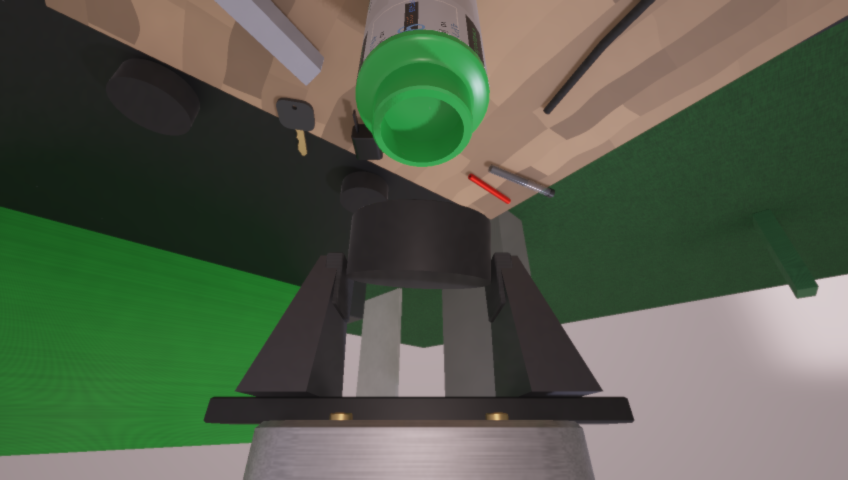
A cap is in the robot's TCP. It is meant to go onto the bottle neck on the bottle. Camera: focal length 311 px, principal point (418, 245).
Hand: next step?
Swing the cap's rear end 2 degrees right and 15 degrees towards the camera, pivoting on its leading end. Then guide it straight on.
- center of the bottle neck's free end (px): (422, 133)
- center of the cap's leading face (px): (421, 224)
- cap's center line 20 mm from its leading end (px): (418, 280)
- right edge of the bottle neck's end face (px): (470, 133)
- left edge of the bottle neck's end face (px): (373, 133)
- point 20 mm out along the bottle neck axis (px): (422, 169)
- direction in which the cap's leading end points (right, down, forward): [0.05, -0.97, 0.23]
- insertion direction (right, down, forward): [0.01, -0.88, 0.47]
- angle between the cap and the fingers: 18 degrees
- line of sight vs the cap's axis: 73 degrees
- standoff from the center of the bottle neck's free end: 46.0 mm
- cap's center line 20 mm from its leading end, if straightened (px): (420, 276)
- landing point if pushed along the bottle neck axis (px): (421, 134)
